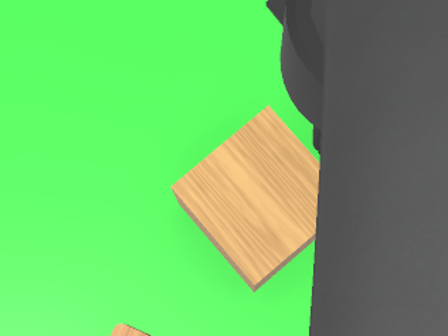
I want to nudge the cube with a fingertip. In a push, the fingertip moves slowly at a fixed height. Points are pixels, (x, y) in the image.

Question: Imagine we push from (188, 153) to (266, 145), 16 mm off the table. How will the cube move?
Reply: It slides, and turns clockwise by about 20° (seen from above).

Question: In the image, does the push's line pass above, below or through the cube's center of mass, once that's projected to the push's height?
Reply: Above it

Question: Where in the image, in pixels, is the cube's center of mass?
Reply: (260, 202)

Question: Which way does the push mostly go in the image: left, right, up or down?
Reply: right
